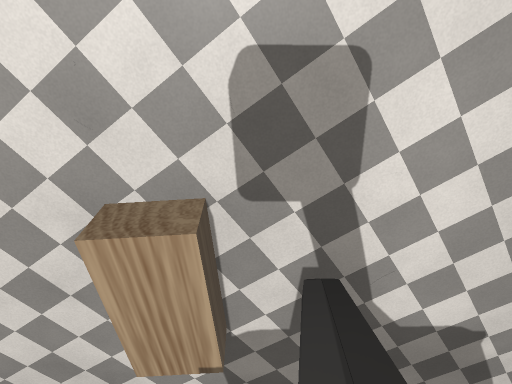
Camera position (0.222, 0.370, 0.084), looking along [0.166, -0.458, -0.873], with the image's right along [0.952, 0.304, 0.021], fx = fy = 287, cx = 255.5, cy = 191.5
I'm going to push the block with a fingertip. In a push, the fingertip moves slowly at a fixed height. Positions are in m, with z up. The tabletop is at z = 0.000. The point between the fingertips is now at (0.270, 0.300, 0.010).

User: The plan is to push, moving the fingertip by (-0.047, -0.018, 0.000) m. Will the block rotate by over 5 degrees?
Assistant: No

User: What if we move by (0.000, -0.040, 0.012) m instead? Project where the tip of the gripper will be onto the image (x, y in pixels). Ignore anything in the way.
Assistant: (284, 378)
